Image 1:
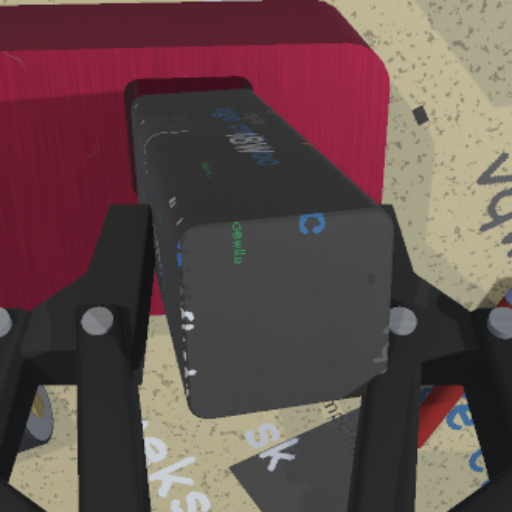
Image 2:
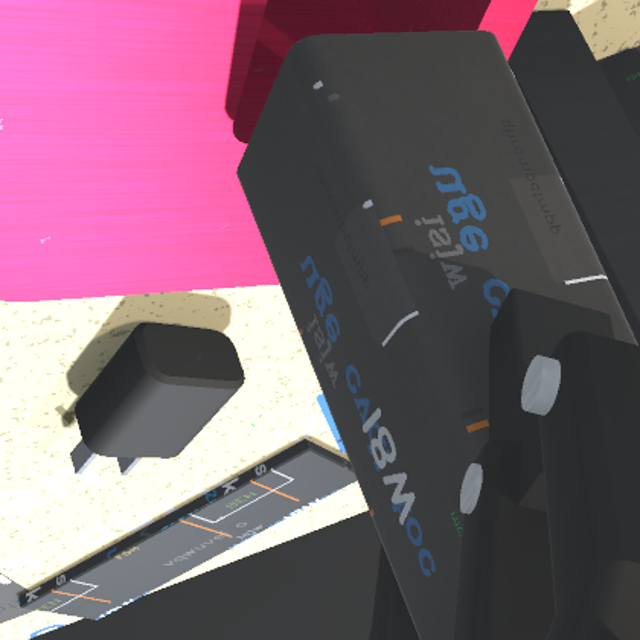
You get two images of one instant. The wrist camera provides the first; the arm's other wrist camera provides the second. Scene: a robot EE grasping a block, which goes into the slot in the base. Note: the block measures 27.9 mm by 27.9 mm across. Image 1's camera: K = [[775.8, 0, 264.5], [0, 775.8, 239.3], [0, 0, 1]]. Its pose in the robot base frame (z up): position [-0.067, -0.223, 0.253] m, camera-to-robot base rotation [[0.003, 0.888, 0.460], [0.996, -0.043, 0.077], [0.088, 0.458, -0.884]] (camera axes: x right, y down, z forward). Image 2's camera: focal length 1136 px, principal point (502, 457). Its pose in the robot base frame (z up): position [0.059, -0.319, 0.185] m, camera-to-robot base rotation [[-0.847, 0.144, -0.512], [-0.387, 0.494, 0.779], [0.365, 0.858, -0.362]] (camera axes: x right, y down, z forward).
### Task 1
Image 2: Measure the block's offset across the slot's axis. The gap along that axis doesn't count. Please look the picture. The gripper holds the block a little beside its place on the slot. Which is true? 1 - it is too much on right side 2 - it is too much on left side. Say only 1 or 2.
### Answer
2

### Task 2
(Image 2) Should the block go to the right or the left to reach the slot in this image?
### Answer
The right

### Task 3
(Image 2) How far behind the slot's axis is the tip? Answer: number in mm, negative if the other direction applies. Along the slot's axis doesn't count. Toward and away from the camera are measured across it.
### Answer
0.4

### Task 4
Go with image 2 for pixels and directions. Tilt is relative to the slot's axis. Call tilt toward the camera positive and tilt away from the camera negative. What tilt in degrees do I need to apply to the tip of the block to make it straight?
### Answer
-10°

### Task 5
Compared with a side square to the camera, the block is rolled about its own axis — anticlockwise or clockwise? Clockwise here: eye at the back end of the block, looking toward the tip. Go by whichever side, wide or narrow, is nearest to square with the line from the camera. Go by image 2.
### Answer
clockwise
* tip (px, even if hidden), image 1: (197, 153)
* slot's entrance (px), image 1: (191, 139)
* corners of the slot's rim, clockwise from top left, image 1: (122, 79), (253, 75), (254, 194), (133, 199)
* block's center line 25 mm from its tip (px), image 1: (217, 188)
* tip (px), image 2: (362, 105)
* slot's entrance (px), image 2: (360, 63)
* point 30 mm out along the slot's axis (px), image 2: (443, 252)
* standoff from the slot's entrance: 5.8 mm
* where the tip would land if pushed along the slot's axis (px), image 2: (348, 71)
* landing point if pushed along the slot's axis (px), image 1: (197, 144)

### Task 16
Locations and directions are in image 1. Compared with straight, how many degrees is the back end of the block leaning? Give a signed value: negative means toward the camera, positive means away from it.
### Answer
-5°

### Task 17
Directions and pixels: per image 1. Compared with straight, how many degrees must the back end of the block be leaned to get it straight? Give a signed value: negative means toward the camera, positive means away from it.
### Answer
+5°
